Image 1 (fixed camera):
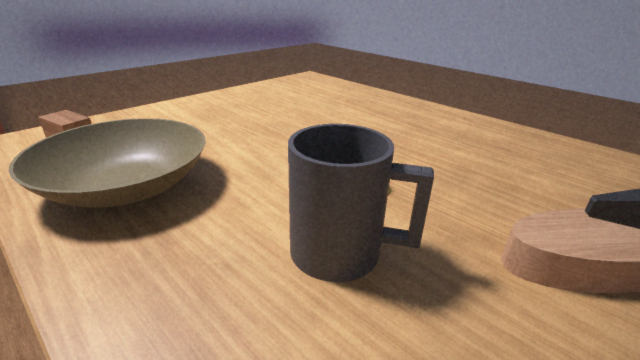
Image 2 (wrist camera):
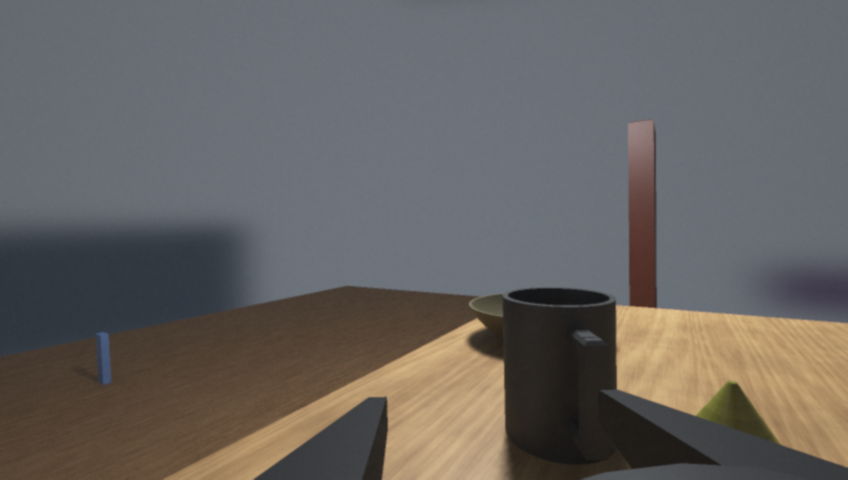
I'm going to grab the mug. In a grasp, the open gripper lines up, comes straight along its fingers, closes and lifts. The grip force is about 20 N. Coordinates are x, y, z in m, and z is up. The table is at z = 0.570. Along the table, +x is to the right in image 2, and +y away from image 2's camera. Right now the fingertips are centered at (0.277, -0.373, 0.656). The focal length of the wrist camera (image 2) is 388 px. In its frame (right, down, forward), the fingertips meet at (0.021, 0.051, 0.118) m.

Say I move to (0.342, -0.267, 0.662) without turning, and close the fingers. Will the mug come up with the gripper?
No.

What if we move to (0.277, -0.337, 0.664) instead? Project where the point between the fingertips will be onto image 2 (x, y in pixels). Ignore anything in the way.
(476, 344)

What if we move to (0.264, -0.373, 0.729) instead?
(444, 165)

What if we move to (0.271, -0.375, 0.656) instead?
(472, 412)

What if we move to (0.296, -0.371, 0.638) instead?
(552, 459)

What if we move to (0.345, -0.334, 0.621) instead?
(645, 443)
